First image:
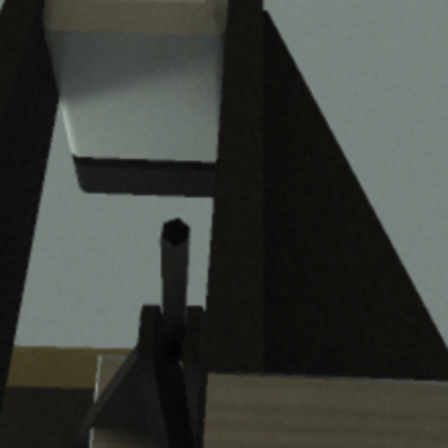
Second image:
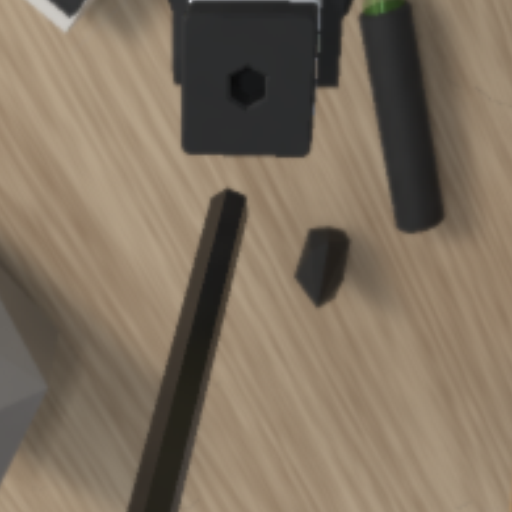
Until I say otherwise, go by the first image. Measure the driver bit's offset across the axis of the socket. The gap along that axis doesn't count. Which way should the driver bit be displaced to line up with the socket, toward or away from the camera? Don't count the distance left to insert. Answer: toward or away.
toward

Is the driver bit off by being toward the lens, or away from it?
Away from the lens, 2.4 mm.

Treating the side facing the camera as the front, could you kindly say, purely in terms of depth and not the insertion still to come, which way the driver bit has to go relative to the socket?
Toward the front

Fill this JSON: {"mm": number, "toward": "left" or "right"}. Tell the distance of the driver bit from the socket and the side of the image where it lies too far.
{"mm": 0.7, "toward": "right"}

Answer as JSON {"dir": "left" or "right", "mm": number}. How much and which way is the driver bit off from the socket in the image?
{"dir": "right", "mm": 0.7}

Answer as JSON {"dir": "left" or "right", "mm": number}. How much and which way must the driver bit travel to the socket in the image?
{"dir": "left", "mm": 0.7}

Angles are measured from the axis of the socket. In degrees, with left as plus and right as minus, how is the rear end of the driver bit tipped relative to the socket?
+2°

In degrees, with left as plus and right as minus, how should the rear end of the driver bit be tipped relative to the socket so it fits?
-2°

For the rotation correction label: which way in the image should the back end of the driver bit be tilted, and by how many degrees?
Right, 2°

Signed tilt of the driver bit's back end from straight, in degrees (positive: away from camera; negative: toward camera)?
+11°

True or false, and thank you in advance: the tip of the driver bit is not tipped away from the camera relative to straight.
True

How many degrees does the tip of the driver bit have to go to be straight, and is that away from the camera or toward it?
11°, away from the camera
